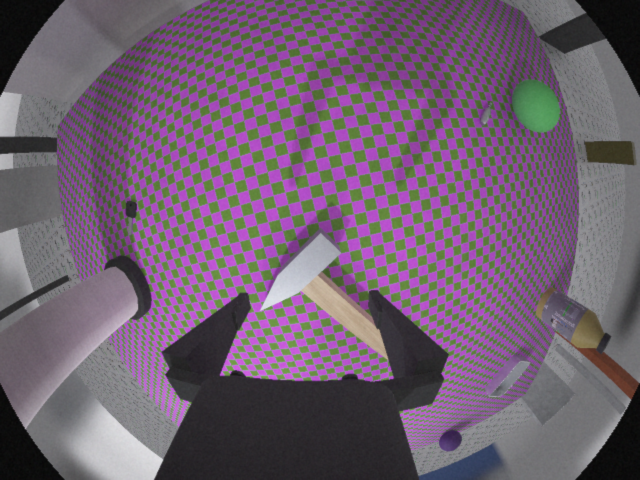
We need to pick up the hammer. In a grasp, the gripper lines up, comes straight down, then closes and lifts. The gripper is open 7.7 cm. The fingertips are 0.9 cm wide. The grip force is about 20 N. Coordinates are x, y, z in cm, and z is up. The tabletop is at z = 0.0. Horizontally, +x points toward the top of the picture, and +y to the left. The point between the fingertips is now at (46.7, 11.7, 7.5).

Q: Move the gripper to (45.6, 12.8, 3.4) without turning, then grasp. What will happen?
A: The fingers miss it, and close on air.

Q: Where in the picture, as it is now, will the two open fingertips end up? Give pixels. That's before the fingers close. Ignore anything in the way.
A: (253, 288) and (344, 287)

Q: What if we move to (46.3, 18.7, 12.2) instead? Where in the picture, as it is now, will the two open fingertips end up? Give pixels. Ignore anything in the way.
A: (130, 329) and (236, 350)

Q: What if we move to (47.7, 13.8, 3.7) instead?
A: (237, 265) and (332, 264)

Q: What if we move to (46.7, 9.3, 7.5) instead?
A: (284, 302) and (402, 296)

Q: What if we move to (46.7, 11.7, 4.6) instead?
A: (260, 282) and (360, 280)

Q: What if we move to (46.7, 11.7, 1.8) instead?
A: (268, 269) and (355, 267)

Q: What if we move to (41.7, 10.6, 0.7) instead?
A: (285, 311) and (361, 308)

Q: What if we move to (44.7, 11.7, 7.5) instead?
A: (254, 325) and (365, 323)

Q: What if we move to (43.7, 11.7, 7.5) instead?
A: (255, 336) and (364, 335)
